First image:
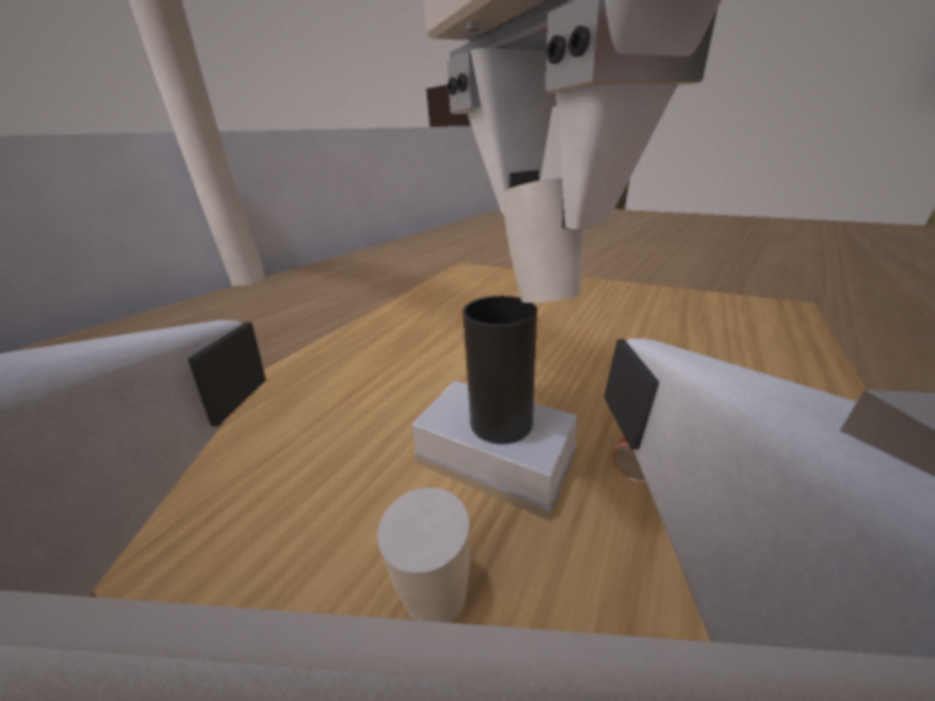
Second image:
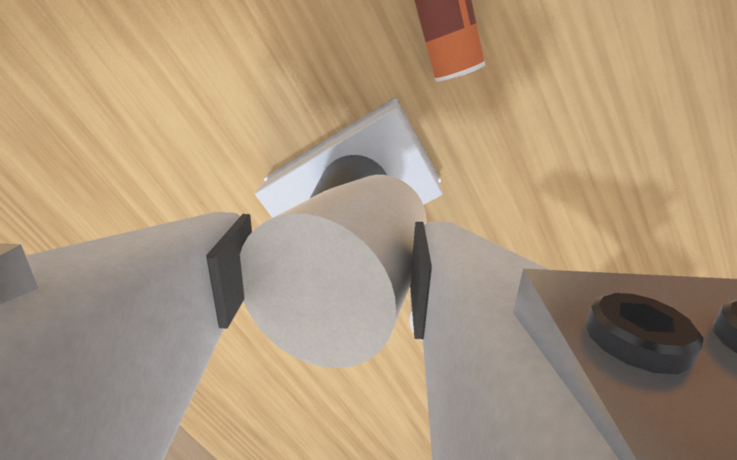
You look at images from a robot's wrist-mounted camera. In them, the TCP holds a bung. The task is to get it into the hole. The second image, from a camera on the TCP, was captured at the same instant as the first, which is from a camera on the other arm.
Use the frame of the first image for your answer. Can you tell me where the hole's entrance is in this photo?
(499, 309)

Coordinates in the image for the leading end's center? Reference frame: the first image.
(550, 297)

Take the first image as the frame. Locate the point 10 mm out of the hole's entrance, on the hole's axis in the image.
(499, 286)

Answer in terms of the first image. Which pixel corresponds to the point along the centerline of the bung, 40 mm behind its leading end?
(540, 191)

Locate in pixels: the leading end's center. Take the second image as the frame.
(382, 217)

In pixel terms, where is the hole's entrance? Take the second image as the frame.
(338, 258)

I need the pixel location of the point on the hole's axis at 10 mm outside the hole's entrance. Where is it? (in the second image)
(333, 276)

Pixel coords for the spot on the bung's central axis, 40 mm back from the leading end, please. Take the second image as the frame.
(315, 291)

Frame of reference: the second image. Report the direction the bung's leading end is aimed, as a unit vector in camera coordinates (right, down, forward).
[0.33, -0.35, 0.88]

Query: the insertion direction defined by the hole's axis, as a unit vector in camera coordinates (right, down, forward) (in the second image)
[0.05, -0.42, 0.90]

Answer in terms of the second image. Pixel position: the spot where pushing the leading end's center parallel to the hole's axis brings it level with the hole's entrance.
(383, 209)

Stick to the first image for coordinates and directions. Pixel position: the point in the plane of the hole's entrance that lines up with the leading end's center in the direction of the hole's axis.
(549, 310)

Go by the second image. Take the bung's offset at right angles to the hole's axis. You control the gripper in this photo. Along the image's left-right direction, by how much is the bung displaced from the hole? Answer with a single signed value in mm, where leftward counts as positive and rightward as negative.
-11 mm

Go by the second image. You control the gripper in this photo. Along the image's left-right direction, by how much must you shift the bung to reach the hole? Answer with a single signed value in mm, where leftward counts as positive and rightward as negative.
+11 mm

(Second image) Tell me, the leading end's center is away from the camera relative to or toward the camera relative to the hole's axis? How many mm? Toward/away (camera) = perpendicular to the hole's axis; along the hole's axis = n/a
Toward, 18 mm

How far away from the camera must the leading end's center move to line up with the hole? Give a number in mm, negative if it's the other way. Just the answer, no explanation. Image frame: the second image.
18

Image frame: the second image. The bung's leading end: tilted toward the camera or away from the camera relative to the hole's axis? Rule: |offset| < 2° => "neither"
neither
